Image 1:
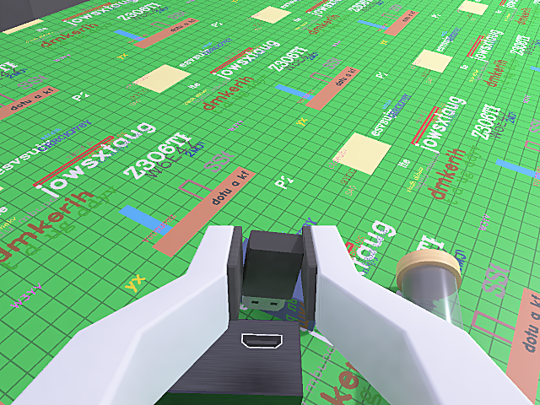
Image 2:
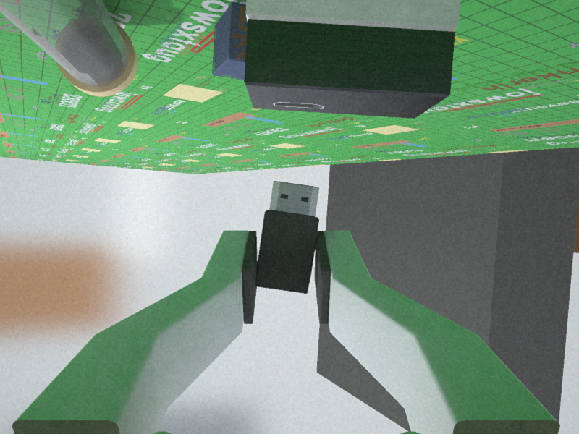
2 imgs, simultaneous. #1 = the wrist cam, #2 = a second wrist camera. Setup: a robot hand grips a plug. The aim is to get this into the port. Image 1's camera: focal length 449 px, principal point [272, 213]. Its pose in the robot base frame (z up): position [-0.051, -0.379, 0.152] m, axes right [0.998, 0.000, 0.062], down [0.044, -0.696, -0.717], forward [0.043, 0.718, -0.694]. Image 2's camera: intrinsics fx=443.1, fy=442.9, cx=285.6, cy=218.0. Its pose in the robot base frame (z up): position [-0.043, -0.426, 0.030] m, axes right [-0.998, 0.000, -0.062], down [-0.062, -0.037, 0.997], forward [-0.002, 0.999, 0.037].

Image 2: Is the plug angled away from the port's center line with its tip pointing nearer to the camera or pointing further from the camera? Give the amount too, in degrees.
0 deg
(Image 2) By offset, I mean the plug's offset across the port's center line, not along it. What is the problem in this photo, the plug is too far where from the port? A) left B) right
B
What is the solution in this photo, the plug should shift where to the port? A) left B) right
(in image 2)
A
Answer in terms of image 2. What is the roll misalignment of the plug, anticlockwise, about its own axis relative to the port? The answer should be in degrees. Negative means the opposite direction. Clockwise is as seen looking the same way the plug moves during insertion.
0
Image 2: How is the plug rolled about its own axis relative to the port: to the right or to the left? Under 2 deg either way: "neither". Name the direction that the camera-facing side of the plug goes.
neither
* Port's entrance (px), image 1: [261, 341]
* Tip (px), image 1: [262, 304]
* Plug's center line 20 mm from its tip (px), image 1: [271, 267]
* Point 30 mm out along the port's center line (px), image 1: [266, 293]
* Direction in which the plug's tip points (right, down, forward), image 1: [-0.14, 0.71, 0.69]
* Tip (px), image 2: [296, 184]
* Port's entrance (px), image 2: [298, 105]
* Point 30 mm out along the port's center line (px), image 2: [292, 204]
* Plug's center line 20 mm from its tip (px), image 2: [286, 249]
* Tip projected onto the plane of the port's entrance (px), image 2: [301, 105]
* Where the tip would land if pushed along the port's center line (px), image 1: [259, 341]
